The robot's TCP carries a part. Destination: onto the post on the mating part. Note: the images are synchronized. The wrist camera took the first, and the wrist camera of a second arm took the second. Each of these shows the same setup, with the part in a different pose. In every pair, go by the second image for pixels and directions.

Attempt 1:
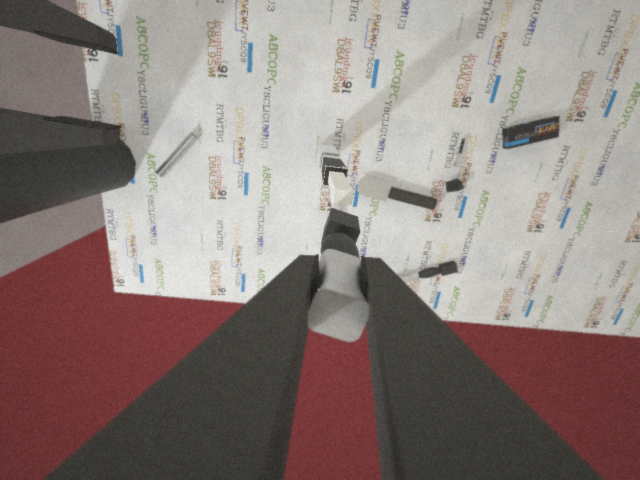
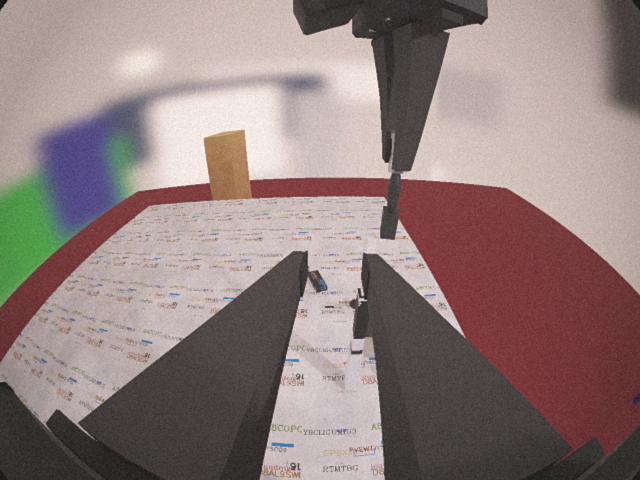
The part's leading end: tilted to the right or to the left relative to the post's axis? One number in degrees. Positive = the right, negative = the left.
-2

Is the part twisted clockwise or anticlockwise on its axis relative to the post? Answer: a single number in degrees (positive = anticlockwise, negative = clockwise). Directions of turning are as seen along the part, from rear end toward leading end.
-11

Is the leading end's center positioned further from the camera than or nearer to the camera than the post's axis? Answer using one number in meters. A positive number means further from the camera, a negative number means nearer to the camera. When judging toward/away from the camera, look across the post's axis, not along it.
0.0042

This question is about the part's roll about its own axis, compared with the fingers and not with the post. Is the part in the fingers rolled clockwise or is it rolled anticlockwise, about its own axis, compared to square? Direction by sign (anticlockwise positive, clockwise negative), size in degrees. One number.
-18

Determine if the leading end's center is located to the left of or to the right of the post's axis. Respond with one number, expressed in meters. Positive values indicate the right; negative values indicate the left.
0.0133

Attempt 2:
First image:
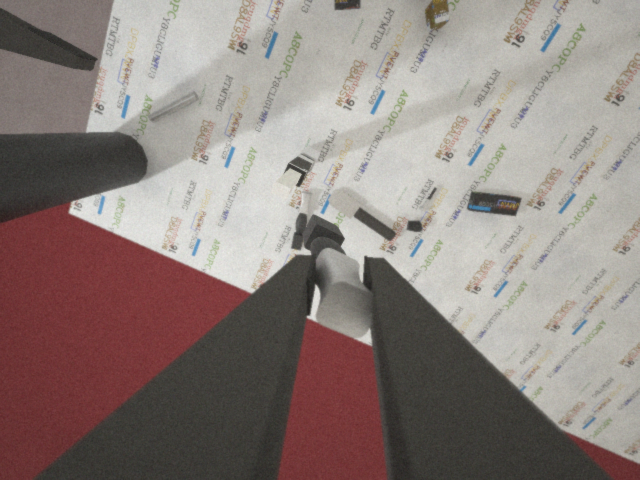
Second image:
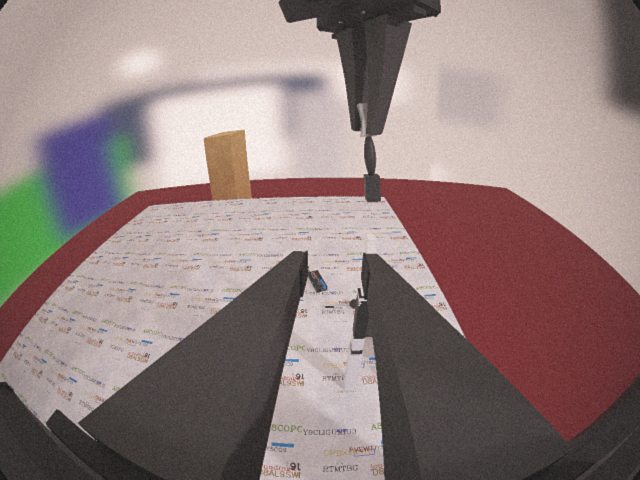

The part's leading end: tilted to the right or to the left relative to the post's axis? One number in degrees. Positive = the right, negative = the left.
7

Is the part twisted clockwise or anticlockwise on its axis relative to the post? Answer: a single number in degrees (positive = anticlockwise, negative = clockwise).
-1

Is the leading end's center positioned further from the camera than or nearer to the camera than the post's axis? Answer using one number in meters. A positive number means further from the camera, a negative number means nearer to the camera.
0.0302

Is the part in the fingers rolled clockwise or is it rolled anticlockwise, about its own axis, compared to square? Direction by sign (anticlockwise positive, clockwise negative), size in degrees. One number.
-27

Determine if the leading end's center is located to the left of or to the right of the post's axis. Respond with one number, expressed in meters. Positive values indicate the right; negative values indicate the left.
-0.0021

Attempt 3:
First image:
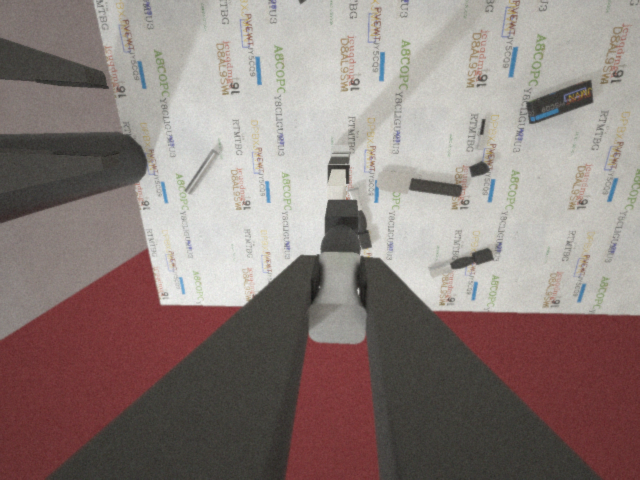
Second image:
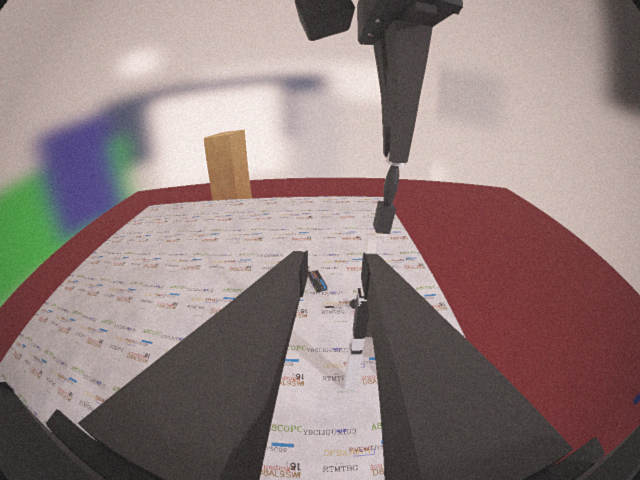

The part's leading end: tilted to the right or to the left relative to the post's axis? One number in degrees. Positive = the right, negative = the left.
-6

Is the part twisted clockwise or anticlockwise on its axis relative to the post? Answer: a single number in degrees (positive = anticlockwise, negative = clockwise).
0

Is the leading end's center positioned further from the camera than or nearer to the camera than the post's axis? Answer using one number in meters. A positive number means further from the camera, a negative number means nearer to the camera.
0.0053

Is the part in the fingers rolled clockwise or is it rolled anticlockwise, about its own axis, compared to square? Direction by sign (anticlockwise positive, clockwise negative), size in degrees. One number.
1

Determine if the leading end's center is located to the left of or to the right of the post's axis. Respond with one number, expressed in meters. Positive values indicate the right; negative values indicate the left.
0.0076

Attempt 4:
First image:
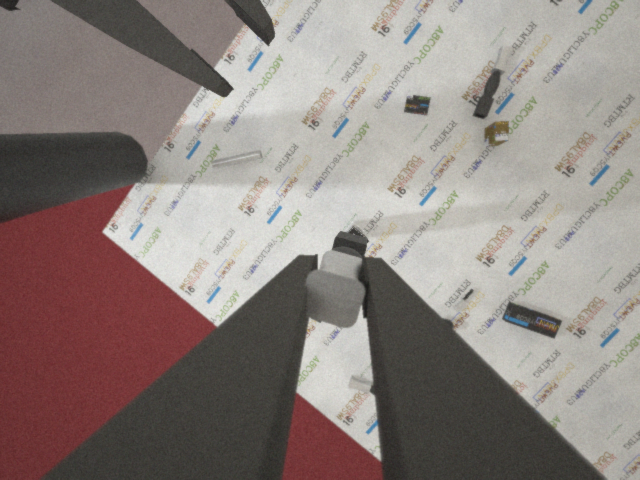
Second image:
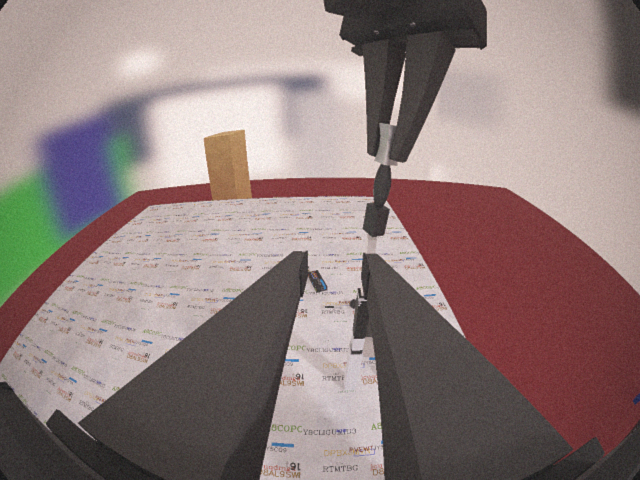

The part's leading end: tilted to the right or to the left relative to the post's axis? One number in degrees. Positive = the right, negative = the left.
-5

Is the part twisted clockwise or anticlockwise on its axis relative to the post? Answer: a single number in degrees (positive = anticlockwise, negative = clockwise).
24

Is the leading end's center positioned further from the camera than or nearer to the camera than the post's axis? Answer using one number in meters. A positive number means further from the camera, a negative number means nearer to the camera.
-0.0047

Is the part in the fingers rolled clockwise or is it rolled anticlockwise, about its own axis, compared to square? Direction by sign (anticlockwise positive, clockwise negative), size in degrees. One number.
-13

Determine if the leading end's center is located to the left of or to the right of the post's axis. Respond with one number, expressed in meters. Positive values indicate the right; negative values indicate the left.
0.0009

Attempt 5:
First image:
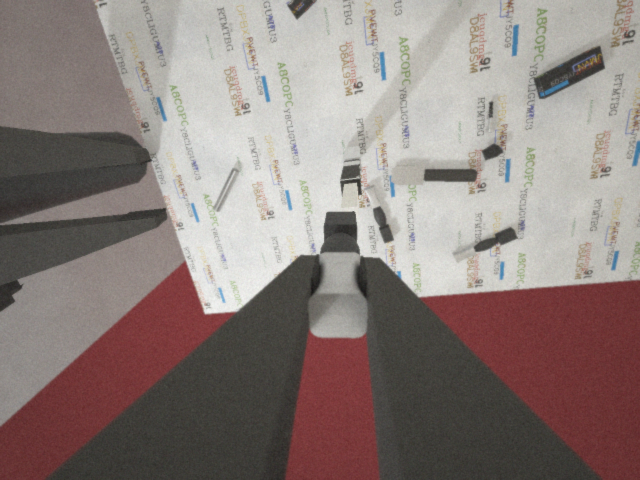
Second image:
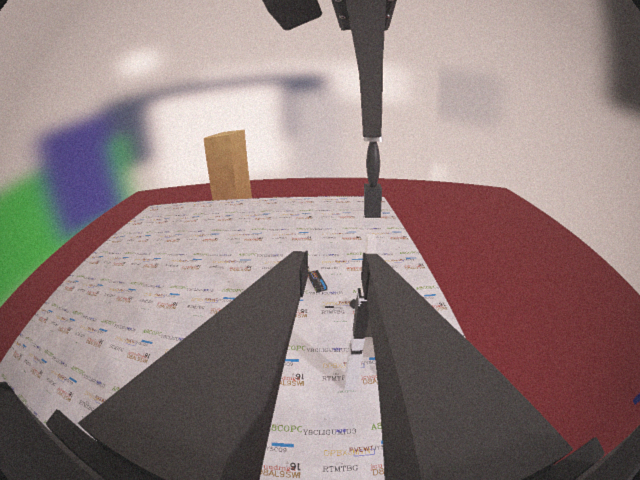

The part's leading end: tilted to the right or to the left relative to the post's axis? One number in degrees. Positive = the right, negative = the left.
3

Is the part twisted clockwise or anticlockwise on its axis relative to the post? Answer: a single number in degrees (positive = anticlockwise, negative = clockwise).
-6

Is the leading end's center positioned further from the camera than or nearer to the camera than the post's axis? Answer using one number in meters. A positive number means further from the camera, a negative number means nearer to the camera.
-0.0044

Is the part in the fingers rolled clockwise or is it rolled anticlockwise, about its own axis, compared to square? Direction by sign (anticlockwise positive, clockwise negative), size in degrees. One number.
3

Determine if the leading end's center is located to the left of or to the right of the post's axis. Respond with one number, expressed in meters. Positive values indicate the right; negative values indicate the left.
-0.0015

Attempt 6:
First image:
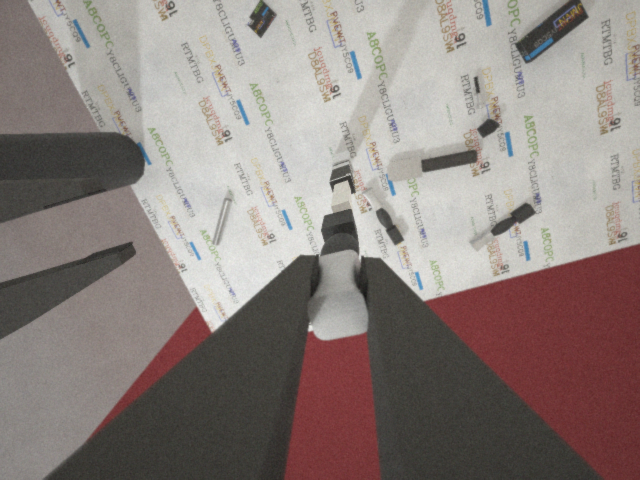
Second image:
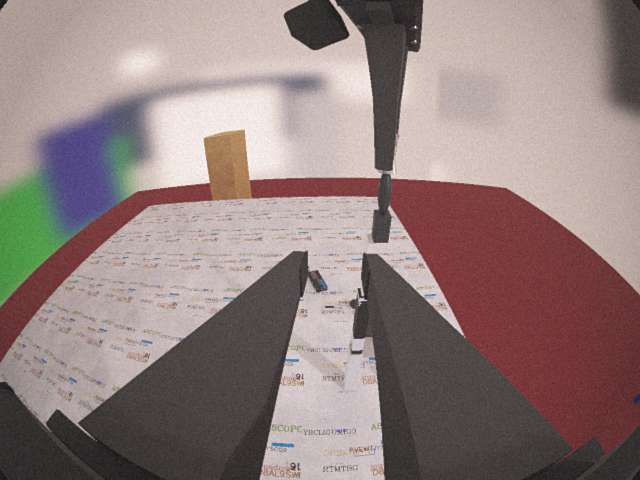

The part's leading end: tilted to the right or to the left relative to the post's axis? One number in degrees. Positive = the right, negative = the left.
0

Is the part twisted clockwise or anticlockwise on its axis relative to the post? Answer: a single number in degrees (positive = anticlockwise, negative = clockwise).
-4

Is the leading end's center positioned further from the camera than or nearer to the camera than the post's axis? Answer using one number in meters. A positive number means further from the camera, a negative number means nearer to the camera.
-0.0014

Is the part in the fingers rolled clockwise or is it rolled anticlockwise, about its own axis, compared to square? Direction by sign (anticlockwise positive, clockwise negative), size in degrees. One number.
16

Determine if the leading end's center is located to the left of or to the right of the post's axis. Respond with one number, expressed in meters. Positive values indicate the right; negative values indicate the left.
0.0072
